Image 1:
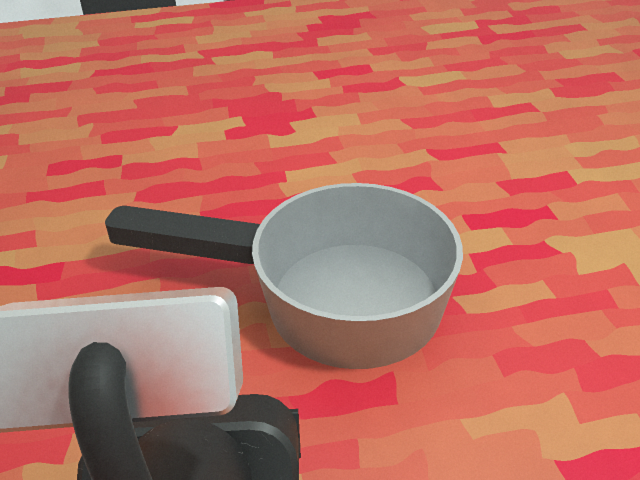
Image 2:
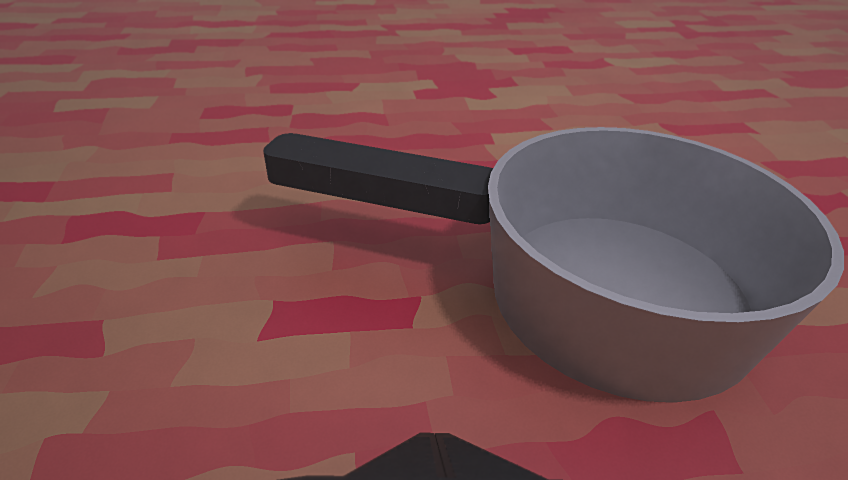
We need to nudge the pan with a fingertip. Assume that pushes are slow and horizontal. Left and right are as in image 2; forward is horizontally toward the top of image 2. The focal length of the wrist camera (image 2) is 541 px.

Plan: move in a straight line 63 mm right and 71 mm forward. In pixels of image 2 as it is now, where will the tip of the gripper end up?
(591, 286)

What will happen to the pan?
It slides along with almost no turn.

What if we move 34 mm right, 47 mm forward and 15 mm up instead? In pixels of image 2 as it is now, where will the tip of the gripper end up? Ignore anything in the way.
(534, 300)

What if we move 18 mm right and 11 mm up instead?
(499, 427)
